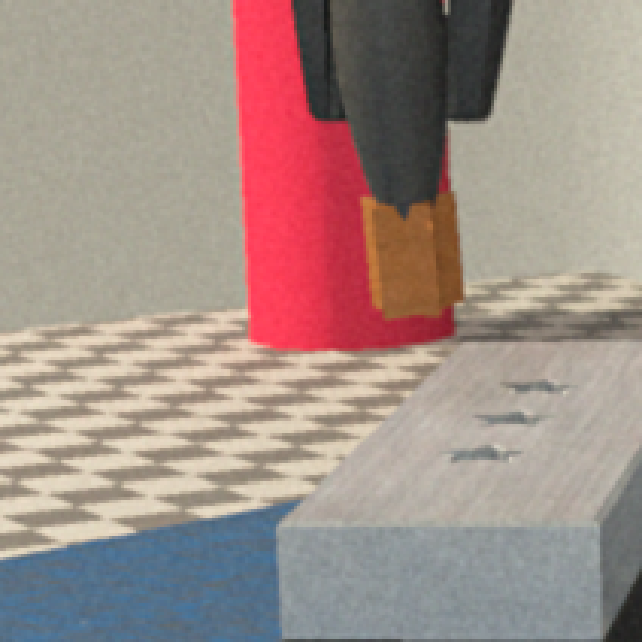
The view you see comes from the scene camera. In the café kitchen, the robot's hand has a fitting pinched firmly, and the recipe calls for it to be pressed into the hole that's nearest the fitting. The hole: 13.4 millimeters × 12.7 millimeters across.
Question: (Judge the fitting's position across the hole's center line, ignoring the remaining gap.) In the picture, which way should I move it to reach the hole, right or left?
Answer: right
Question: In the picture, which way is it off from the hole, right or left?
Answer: left
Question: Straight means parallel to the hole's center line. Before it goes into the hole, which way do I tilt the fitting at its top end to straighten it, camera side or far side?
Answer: Far side
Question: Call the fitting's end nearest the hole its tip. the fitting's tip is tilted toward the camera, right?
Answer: no
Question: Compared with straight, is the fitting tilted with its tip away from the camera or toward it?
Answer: It's tilted with its tip away from the camera.
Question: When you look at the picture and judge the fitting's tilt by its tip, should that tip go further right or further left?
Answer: The tip should go further left.
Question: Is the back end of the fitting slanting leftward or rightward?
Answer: It slants leftward.
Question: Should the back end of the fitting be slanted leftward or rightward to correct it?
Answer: It should be slanted rightward.
